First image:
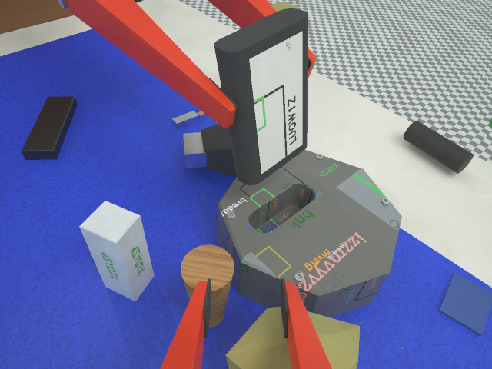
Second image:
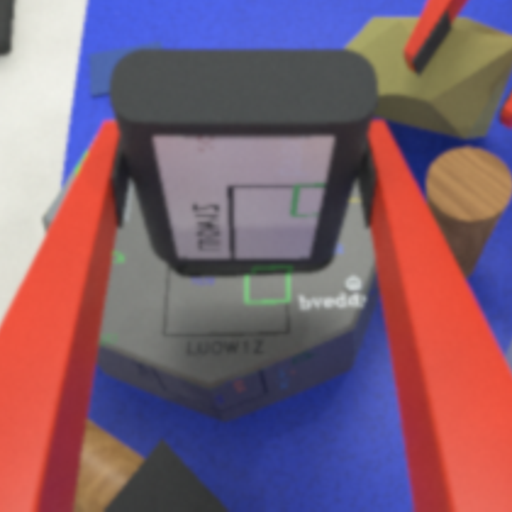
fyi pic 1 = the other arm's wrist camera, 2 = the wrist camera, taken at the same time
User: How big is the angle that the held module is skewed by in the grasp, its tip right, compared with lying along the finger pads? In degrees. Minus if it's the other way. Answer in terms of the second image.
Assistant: 0.0
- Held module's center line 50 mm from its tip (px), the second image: (243, 145)
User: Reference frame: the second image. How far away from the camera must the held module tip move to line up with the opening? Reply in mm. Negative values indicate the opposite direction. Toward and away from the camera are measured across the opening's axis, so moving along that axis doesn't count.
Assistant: 11.9
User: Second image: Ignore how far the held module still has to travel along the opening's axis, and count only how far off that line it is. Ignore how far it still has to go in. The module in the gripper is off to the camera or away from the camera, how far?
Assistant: To the camera, 11.9 mm.
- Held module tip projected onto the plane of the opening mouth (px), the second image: (254, 285)
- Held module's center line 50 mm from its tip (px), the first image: (266, 77)
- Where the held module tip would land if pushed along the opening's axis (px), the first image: (267, 195)
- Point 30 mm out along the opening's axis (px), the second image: (240, 196)
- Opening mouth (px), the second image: (250, 249)
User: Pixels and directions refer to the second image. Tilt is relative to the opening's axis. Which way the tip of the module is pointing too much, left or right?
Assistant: It points too much to the left.
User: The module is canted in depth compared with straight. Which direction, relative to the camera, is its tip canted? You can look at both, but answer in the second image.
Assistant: Away from the camera
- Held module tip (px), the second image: (243, 236)
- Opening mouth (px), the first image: (282, 205)
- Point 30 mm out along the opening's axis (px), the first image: (290, 169)
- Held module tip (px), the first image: (272, 159)
